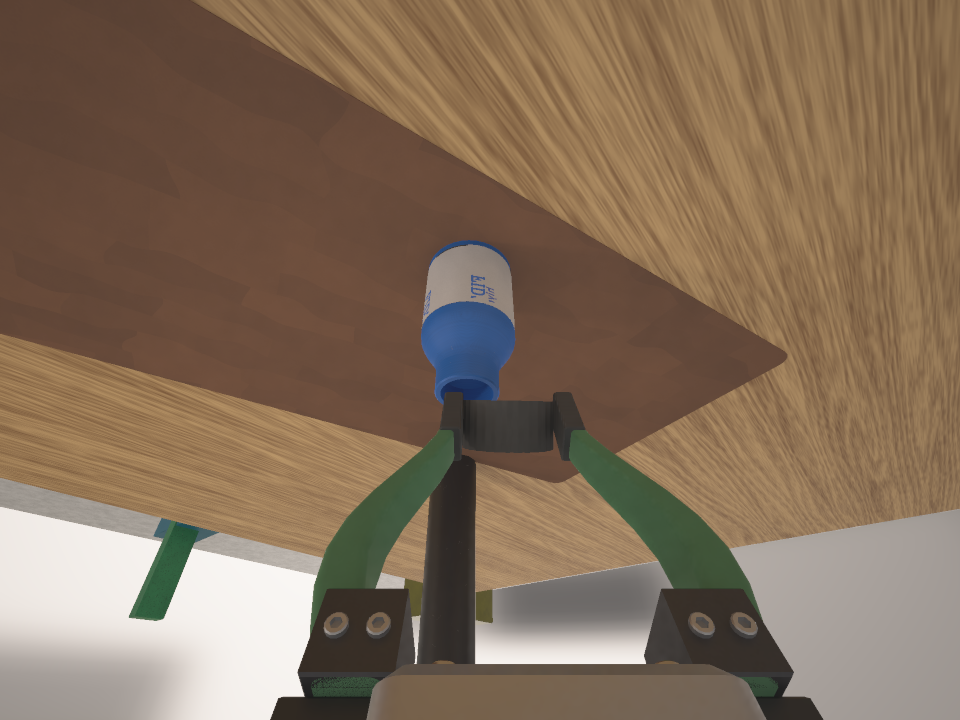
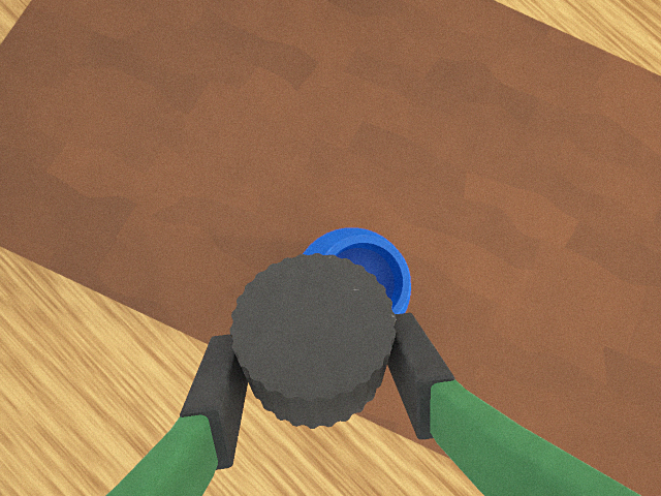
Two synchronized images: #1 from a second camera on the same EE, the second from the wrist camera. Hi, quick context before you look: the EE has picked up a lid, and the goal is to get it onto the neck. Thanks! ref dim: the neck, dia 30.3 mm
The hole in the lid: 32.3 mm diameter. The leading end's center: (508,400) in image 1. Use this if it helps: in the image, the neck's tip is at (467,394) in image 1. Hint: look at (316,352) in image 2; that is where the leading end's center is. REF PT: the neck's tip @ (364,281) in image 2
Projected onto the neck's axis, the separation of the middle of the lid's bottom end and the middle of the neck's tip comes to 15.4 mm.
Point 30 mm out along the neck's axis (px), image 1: (465,453)
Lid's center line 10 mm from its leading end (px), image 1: (507,425)
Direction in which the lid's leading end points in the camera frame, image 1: [0.02, -0.99, 0.10]
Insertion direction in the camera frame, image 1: [0.00, -0.78, 0.63]
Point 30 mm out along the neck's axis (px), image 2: (383,274)
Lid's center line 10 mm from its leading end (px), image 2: (314,334)
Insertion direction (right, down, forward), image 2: [-0.05, 0.15, 0.99]
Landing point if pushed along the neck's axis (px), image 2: (315,345)
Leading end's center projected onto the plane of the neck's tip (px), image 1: (506,371)
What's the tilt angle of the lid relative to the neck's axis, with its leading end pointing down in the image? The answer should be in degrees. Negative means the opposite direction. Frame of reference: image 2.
+33
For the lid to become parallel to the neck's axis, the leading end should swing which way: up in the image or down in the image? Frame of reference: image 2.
Up
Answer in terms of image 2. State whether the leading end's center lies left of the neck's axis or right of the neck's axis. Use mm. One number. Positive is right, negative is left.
-15.5
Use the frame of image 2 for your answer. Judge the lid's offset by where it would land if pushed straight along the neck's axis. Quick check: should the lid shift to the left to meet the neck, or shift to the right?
It should shift to the right.
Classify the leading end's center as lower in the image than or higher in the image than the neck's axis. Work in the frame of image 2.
Lower
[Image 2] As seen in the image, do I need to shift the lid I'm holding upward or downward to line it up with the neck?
upward
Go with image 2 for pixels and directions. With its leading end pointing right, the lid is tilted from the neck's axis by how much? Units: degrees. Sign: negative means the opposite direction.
+3
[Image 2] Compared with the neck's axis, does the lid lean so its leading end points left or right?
Right
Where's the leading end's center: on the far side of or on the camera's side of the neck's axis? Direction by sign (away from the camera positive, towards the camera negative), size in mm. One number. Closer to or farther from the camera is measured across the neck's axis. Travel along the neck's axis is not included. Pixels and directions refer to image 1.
-17.6
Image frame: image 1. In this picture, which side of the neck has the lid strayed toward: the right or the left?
It has strayed toward the right.
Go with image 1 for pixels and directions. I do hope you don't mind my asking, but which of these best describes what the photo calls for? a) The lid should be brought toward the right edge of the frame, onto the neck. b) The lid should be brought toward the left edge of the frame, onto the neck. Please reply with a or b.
b
